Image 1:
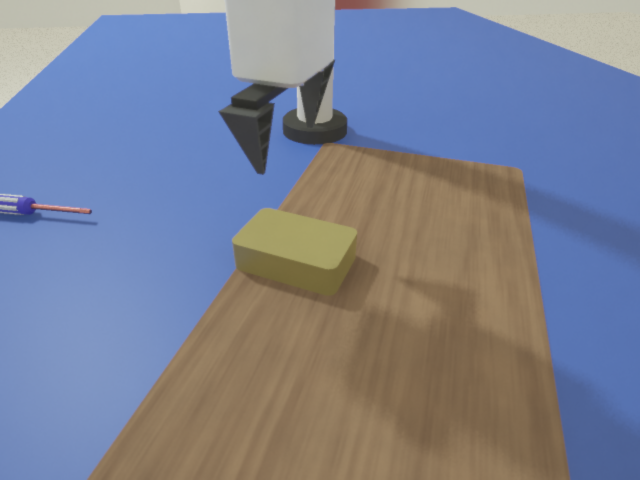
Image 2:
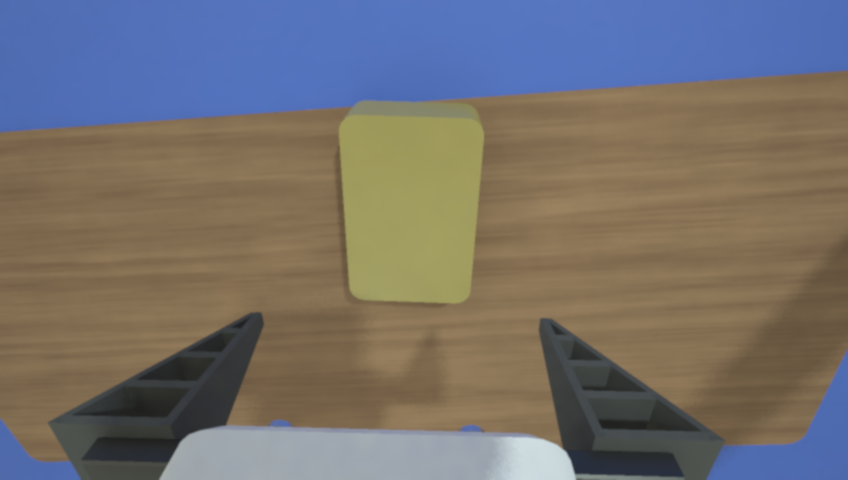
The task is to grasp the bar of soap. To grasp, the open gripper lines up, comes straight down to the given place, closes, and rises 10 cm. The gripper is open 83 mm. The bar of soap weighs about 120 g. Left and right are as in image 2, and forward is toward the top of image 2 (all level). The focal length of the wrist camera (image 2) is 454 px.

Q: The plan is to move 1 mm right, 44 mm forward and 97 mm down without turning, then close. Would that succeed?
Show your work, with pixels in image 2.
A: Open fingertips: [321, 100] and [510, 101]
Their height above the table: 8 mm
Way in: clear.
The fingers overlap it by 19 mm from their tips.
They meet a corner or a slope.
That's too steep for friction to hold.
Answer: No

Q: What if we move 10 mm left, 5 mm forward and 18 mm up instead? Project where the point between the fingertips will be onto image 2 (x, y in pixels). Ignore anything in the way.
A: [357, 347]

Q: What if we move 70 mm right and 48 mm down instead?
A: [589, 244]
